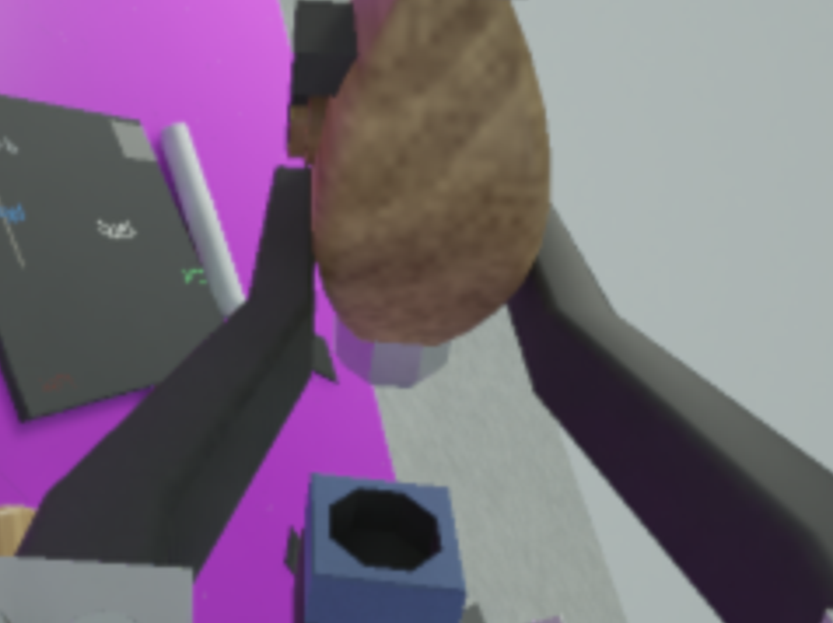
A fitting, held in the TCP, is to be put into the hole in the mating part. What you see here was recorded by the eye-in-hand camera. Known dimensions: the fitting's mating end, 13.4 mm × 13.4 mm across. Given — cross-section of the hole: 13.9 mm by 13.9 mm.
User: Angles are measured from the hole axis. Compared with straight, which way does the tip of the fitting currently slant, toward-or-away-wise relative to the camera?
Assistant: Away from the camera

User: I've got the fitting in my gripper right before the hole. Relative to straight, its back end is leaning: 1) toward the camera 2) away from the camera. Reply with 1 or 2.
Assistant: 1

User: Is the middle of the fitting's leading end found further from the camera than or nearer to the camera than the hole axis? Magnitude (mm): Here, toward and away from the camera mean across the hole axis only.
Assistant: Further, 6.4 mm

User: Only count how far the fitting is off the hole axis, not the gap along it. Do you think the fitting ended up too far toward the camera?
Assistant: No
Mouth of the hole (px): (384, 527)
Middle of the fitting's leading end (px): (387, 355)
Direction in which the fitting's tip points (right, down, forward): [-0.03, 0.84, 0.54]
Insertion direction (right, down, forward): [-0.07, 0.88, 0.46]
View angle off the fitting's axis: 51°
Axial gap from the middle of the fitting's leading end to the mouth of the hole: 21.2 mm
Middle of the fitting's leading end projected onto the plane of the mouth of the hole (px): (363, 487)
